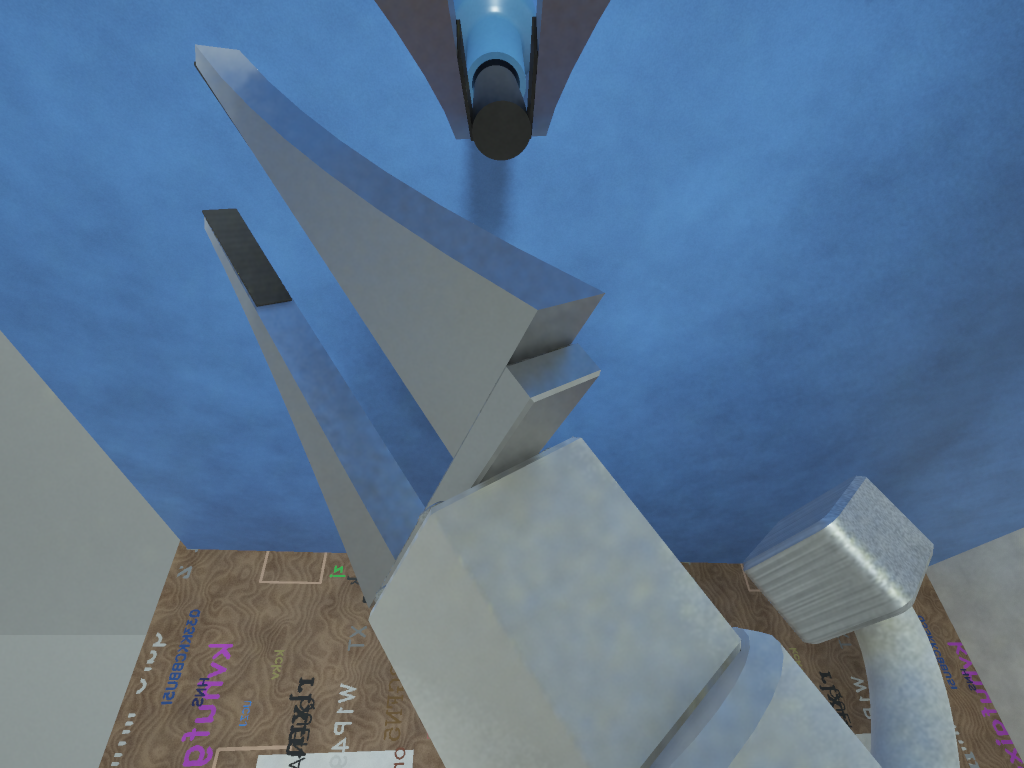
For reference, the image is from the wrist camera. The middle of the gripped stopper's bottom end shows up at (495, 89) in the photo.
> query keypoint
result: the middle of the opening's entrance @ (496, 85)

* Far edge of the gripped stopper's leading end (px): (496, 111)
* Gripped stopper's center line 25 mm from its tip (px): (500, 124)
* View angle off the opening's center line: 22.7°
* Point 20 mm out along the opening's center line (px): (497, 113)
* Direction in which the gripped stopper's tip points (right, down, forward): [-0.08, -0.77, 0.63]
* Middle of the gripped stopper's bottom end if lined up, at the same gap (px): (496, 99)
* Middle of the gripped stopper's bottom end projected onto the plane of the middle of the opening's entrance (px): (495, 75)
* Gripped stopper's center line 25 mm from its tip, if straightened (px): (497, 127)

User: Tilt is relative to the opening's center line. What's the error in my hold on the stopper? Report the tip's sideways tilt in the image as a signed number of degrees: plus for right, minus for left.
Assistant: -2.3°

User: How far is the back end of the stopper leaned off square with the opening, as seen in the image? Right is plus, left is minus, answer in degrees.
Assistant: 2.3°

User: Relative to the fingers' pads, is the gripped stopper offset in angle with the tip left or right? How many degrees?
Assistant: Left, 2.5°

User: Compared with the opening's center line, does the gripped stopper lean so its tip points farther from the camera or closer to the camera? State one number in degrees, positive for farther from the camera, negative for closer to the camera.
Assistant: 1.8

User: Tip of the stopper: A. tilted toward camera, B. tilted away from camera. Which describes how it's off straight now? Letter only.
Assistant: B

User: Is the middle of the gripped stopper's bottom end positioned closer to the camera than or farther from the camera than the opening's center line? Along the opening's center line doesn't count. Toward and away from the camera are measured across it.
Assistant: Closer

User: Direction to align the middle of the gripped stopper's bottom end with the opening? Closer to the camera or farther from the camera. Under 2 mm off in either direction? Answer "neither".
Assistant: Farther
